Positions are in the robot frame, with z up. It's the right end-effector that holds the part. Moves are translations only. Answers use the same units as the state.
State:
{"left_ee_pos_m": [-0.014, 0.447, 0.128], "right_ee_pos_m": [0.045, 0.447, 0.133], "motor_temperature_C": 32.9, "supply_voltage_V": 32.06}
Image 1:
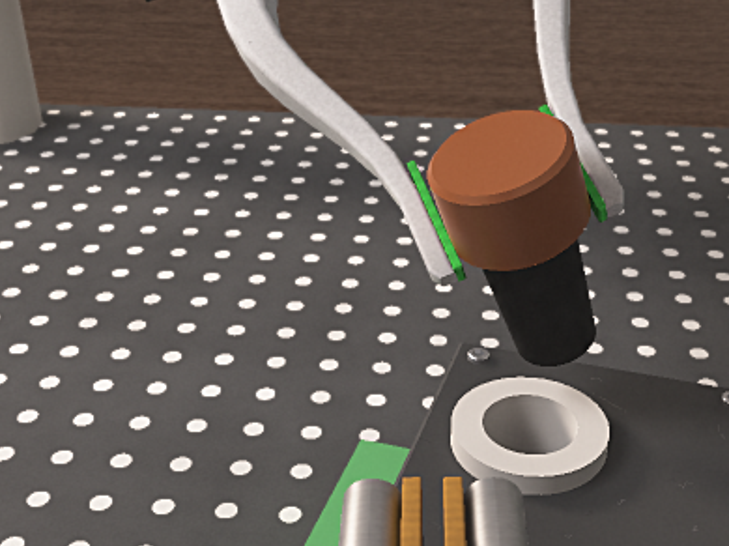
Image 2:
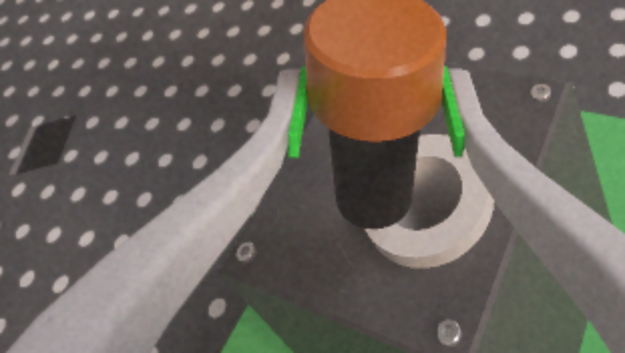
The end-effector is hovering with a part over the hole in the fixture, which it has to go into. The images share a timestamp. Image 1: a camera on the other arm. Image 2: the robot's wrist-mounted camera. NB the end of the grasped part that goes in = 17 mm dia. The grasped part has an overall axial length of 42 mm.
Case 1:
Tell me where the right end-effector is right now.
[0.045, 0.447, 0.133]
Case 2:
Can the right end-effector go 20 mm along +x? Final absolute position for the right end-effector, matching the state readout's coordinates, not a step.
[0.065, 0.447, 0.133]
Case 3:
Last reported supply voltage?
32.06 V
